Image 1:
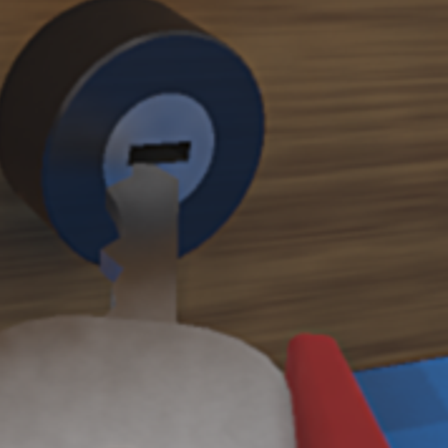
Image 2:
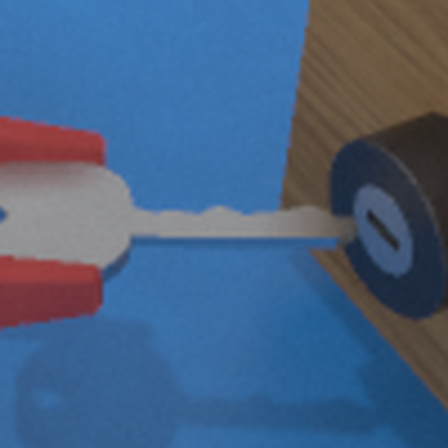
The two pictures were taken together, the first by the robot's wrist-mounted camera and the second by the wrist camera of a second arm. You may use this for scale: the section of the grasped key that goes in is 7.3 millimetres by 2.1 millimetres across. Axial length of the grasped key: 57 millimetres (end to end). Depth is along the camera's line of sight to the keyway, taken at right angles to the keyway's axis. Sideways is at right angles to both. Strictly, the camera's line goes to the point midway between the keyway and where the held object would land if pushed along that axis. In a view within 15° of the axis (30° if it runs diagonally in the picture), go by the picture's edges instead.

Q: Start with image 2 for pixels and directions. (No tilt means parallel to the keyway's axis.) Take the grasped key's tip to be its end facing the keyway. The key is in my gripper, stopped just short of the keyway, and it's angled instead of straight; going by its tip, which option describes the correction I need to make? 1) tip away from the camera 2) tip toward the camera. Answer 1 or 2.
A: 1
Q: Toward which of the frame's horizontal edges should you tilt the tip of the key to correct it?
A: Toward the top edge
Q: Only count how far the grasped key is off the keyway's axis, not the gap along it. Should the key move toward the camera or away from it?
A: toward
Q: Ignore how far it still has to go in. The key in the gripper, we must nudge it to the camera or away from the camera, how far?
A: To the camera, 2.7 mm.
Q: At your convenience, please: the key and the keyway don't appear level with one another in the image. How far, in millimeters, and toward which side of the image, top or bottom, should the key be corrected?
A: Toward the bottom, 1.8 mm
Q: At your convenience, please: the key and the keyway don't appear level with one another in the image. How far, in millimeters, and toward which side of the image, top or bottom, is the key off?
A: Toward the top, 1.8 mm
